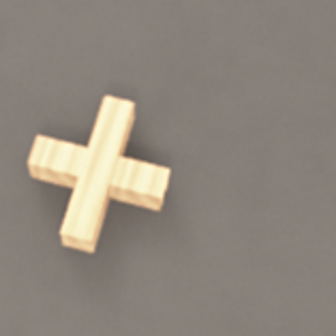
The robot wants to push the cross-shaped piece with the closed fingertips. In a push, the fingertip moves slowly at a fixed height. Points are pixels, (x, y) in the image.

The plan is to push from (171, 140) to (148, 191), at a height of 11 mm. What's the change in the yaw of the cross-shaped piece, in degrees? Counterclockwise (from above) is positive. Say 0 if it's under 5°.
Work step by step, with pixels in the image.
In the image, it goes mostly down.
The center of mass is at (99, 173).
The push's line passes right of the center of mass.
Pushing down, right of the center of mass, turns it clockwise.
Answer: -22
